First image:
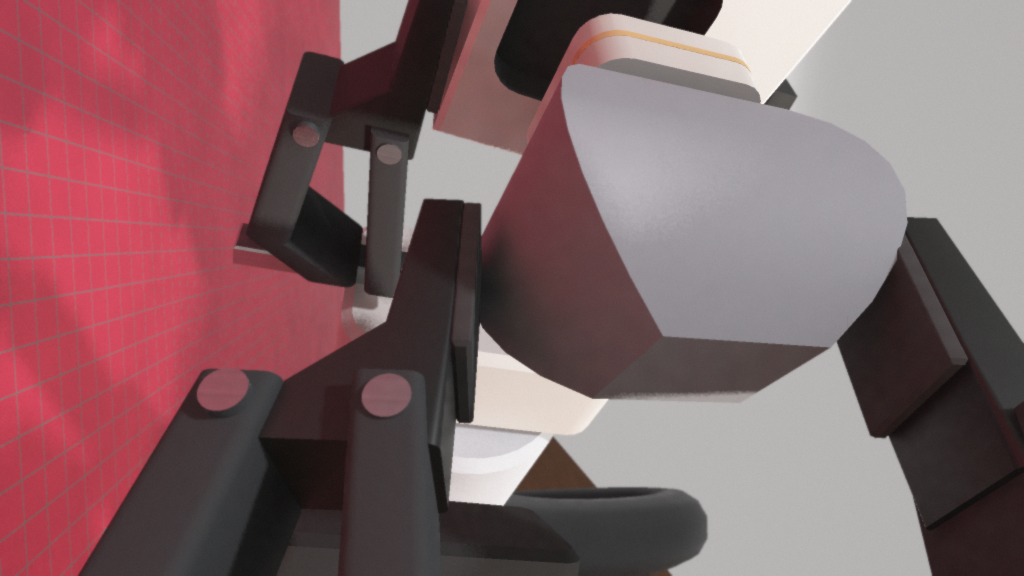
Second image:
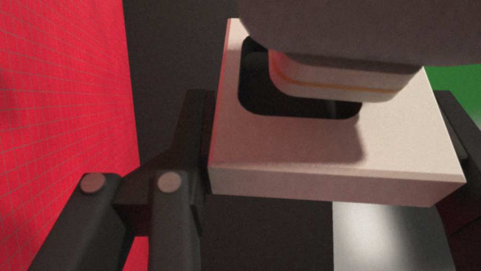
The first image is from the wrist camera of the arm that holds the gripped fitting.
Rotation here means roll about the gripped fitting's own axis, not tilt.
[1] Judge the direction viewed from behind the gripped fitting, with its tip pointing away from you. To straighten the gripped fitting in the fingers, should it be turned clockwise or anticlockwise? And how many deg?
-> anticlockwise, 18 degrees

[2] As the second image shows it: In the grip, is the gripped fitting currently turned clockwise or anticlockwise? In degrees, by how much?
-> clockwise, 18 degrees

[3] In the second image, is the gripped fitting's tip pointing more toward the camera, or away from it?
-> away

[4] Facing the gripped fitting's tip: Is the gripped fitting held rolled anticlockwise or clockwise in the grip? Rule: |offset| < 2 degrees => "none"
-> anticlockwise
